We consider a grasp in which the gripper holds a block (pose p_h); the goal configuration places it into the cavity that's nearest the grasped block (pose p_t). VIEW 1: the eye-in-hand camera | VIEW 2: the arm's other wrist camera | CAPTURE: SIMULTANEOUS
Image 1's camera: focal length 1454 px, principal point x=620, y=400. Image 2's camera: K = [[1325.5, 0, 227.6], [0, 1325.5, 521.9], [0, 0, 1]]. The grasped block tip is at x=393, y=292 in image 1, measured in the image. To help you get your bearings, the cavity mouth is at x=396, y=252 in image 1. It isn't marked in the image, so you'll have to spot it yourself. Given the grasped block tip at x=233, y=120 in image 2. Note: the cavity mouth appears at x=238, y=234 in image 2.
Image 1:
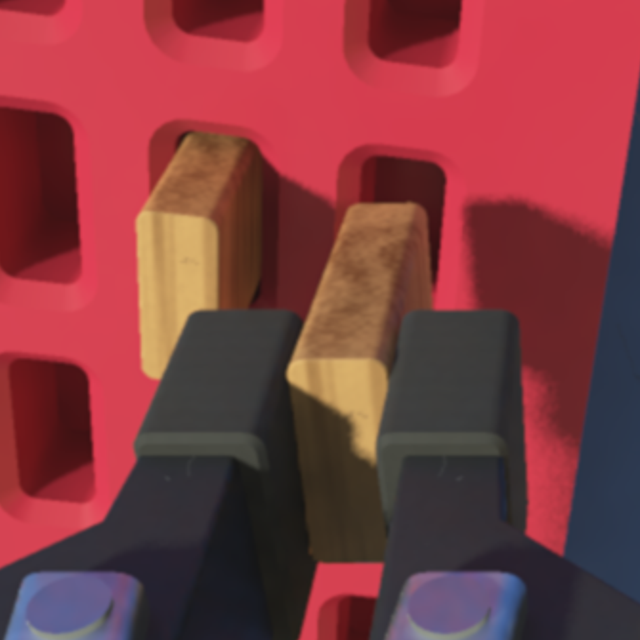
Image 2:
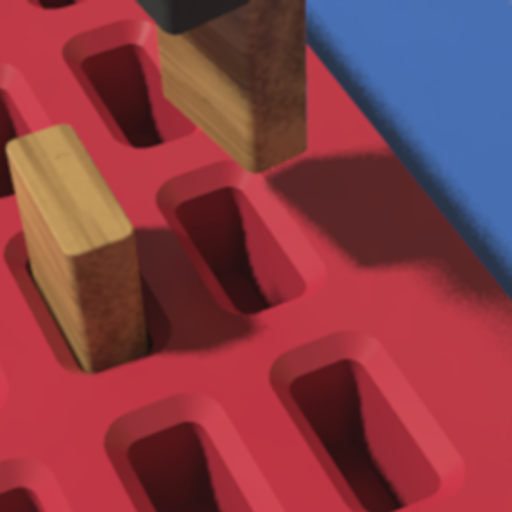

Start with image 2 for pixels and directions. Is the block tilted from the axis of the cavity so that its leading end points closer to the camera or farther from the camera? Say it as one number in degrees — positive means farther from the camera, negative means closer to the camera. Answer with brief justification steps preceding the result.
If it were straight, the block would be seen about 50° from end-on
It's seen about 54° from end-on
Its back end leans 54 - 50 = 4° farther from the camera, so its leading end points closer to the camera
So: -4

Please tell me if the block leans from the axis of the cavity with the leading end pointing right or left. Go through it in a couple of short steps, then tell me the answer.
Leading end at x=233, y=120
10 mm back along its center line: x=228, y=30
If it were straight, that would be at x=231, y=35
The difference has a component of 3.0 px left
At about 10.68 px/mm, that's 3.0 / 10.68 = 0.3 mm
Its back end leans asin(0.3 / 10) = 2° that way, so its leading end points right
So: right

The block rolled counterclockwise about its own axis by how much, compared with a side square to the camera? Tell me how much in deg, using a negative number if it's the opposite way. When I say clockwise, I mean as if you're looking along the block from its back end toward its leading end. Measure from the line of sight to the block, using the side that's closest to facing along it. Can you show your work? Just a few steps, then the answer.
Across its leading end, its midline runs from x=204, y=133 to x=262, y=107
Square to the camera, that would run from x=199, y=122 to x=268, y=117
So it's rolled about 32° counterclockwise
So: 32

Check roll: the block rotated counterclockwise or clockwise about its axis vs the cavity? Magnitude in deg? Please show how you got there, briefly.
Across its leading end, its midline runs from x=204, y=133 to x=262, y=107
Matched to the cavity, that would run from x=202, y=131 to x=265, y=109
So it's rolled about 8° counterclockwise
So: counterclockwise, 8 degrees

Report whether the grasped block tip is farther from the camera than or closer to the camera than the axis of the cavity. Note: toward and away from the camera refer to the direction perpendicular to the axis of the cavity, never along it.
farther
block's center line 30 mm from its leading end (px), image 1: x=347, y=464
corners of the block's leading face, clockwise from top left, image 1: x=345, y=203, x=425, y=202, x=438, y=376, x=362, y=377
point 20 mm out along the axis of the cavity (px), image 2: x=234, y=81
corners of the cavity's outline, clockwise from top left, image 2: x=168, y=192, x=236, y=168, x=313, y=279, x=241, y=306
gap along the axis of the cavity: 12.9 mm
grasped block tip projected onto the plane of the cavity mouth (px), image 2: x=236, y=215
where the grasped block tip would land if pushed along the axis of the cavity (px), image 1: x=408, y=229

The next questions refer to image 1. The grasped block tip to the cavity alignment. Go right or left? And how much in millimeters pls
left, 0.6 mm

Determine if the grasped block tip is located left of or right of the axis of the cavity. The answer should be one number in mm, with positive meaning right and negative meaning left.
0.6

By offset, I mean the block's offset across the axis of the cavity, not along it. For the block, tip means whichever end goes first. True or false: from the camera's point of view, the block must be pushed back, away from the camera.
True

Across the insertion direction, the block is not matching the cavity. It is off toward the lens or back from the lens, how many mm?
Toward the lens, 2.8 mm.
